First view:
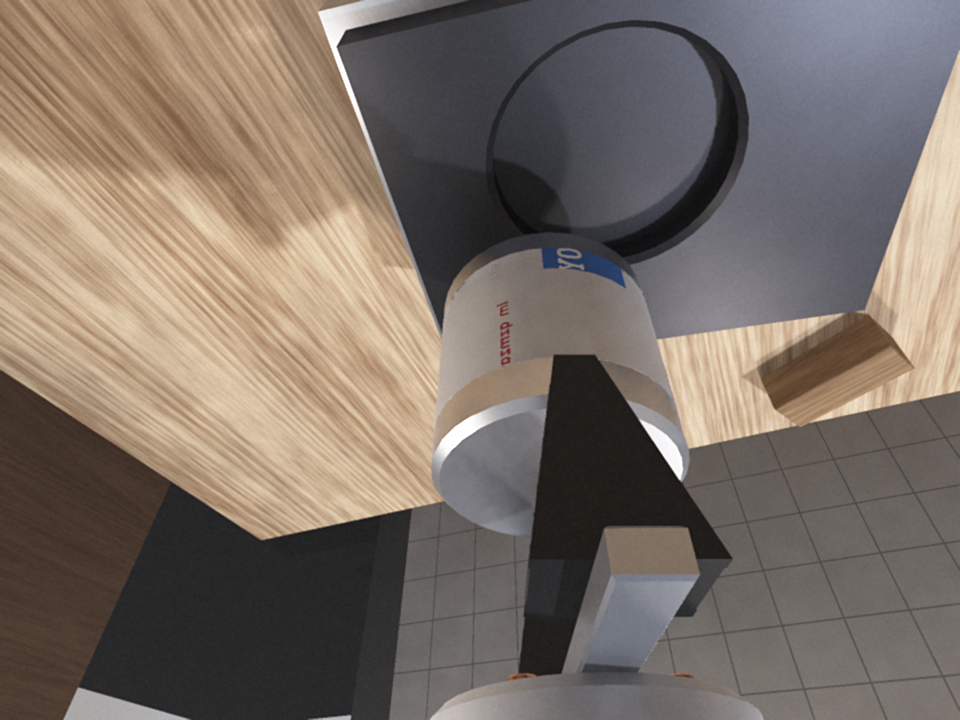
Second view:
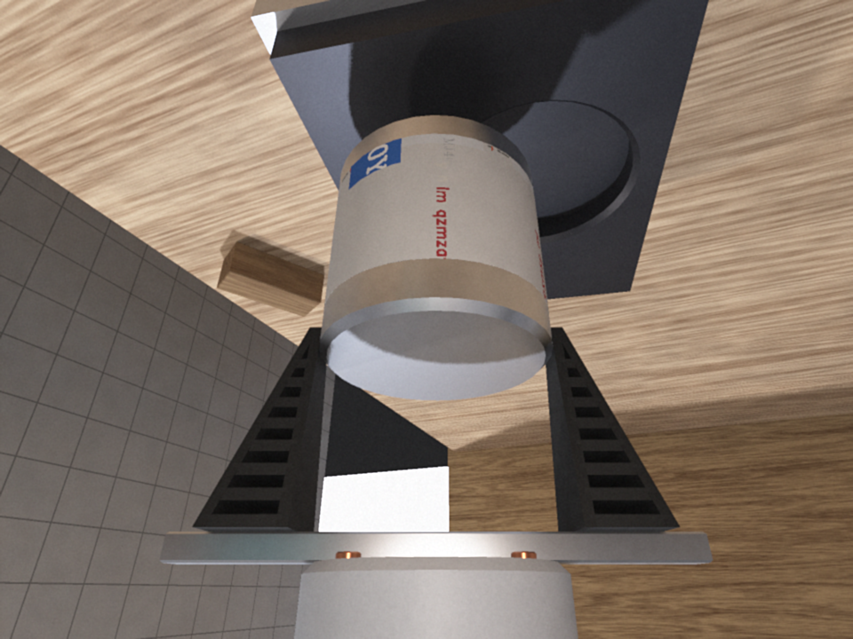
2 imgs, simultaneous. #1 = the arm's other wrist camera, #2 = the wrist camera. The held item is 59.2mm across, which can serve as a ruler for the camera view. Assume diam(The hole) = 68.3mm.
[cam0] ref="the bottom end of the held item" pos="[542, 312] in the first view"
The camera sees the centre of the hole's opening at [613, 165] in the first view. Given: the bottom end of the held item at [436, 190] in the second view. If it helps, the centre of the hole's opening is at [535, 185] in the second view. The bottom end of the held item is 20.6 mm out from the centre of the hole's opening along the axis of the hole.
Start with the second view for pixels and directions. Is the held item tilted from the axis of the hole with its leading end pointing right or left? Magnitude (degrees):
0°
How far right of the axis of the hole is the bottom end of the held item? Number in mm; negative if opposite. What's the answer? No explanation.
-33.6
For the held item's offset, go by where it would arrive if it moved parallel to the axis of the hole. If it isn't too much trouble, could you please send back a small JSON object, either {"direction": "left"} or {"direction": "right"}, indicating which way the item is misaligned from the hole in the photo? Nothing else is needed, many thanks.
{"direction": "left"}
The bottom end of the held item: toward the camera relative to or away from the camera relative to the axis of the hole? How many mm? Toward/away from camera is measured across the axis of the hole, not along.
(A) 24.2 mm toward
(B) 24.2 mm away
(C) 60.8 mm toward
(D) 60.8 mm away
A
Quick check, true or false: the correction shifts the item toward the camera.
False
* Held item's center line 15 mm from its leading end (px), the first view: [545, 347]
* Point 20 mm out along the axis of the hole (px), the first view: [625, 202]
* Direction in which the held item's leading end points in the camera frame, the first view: [0.00, -0.72, 0.69]
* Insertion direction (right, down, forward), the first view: [0.00, -0.72, 0.69]
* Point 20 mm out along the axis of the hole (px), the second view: [541, 228]
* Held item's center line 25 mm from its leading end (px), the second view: [436, 255]
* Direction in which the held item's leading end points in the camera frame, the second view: [0.00, -0.88, 0.48]
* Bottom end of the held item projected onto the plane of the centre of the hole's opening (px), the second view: [436, 143]
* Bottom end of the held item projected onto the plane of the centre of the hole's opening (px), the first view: [538, 270]
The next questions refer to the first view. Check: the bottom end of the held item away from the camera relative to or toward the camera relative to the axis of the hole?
Away
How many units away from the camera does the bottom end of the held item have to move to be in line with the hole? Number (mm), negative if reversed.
-30.7
